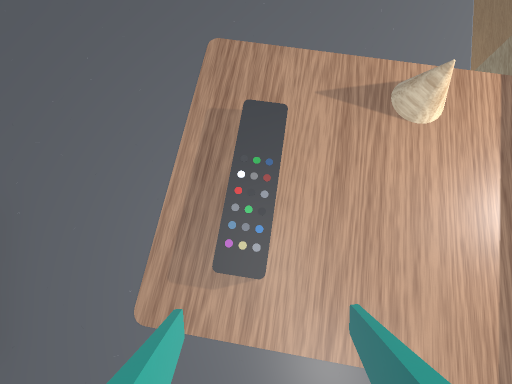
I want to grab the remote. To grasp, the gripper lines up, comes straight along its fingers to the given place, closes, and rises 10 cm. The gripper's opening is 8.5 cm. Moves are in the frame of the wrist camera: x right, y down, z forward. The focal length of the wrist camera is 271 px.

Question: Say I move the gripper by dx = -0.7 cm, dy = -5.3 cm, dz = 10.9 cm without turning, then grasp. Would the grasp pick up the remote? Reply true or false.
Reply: true

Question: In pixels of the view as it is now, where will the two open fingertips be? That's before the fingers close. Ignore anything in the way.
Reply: (207, 207) and (300, 204)

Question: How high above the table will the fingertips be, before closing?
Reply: 1.3 cm

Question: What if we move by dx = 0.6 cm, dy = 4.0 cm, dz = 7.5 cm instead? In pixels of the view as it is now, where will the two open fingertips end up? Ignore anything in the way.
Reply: (216, 327) and (324, 324)

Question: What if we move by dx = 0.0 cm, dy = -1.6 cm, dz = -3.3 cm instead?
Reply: (160, 323) and (378, 317)
